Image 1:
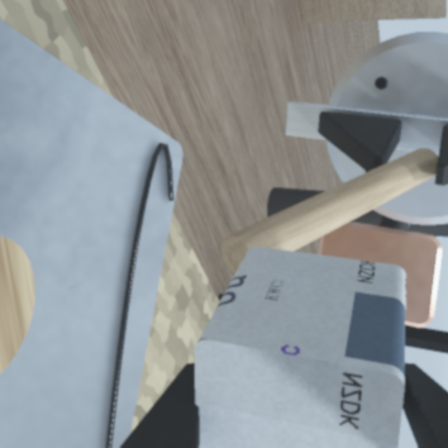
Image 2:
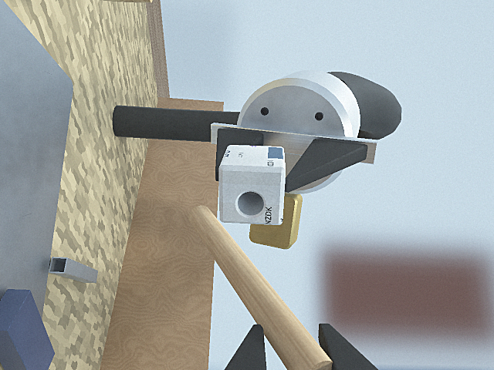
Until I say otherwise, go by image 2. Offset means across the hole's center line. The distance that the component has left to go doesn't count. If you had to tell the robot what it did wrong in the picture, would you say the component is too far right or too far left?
I'd say it's too far left.
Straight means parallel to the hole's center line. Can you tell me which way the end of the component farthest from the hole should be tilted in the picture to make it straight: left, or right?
Left
